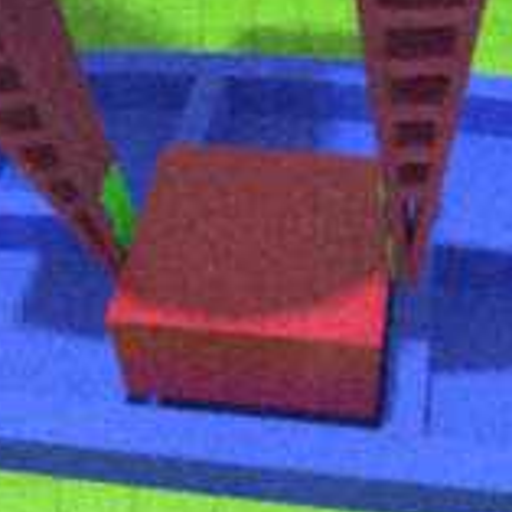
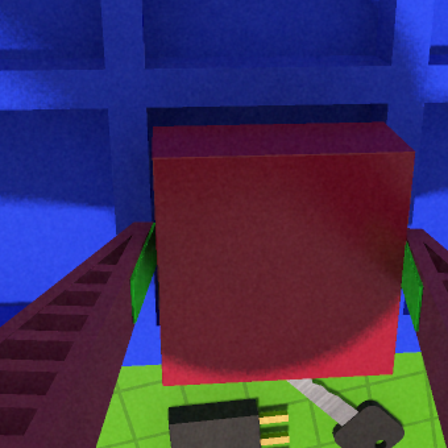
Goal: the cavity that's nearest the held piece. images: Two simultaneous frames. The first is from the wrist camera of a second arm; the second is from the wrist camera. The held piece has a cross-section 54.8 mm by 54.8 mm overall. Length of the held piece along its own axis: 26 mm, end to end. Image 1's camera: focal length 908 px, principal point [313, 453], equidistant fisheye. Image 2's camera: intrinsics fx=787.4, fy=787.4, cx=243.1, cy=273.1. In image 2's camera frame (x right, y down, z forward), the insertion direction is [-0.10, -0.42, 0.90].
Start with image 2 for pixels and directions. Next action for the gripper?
Shift the held piece 1.2 mm nearer to the camera. Then guide it straight in.
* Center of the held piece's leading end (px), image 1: [266, 307]
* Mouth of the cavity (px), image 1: [270, 315]
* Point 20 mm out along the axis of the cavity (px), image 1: [266, 258]
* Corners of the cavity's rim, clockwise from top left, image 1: [177, 222], [399, 240], [382, 431], [123, 404]
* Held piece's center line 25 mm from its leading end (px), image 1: [261, 233]
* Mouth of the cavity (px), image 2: [266, 219]
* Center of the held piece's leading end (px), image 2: [267, 232]
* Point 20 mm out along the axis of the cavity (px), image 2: [278, 250]
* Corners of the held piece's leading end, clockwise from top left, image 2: [152, 126], [383, 121], [366, 323], [161, 332]
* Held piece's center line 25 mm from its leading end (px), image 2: [282, 274]
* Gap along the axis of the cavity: 4.7 mm
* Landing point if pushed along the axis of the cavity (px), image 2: [265, 225]
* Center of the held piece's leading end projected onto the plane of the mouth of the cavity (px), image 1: [267, 320]
